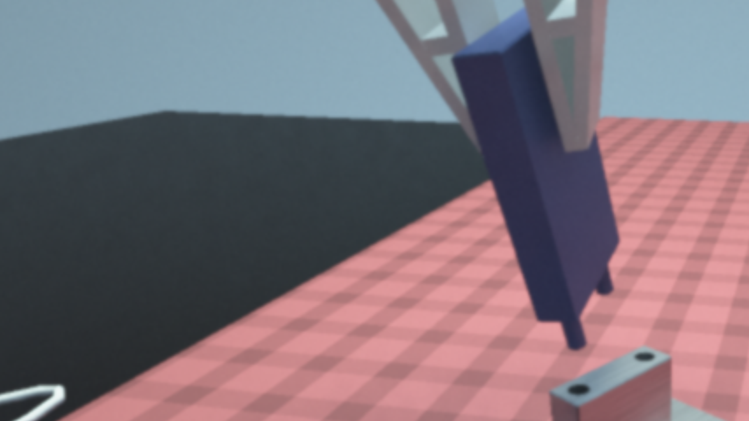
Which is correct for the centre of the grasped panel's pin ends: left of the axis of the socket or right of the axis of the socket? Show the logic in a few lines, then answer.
Leading end at (592, 317), socket at (613, 372)
Gap along the axis ≈ 12.3 mm
Pushed straight in, it lands at (594, 363)
Its miss has a component of 18.1 px left
Scale that way ≈ 4.06 px/mm
Offset = 18.1 / 4.06 = 4.5 mm
Final answer: Left

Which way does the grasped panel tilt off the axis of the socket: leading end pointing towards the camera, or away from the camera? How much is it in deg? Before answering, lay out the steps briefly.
If it were straight, the grasped panel would be seen about 67° from end-on
It's seen about 58° from end-on
Its tail end leans 67 - 58 = 9° towards the camera, so its leading end points away from the camera
Final answer: Away, 9°

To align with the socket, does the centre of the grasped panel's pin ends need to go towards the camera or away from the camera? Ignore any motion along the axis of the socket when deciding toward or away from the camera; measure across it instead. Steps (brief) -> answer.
Leading end at (592, 317), socket at (613, 372)
Gap along the axis ≈ 12.3 mm
Pushed straight in, it lands at (594, 363)
Its miss has a component of 10.0 px away from the camera
Scale that way ≈ 1.87 px/mm
Offset = 10.0 / 1.87 = 5.3 mm
Final answer: Towards

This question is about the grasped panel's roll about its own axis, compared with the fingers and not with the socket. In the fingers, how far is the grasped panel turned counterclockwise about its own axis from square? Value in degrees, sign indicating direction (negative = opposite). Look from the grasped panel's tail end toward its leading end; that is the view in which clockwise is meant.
-9

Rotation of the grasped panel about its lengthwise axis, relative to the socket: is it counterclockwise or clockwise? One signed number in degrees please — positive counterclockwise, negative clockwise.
28

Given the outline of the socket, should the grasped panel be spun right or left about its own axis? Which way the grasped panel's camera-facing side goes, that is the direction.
Left
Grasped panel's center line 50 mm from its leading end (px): (536, 109)
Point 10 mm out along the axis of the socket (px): (611, 335)
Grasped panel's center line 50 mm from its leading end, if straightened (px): (580, 96)
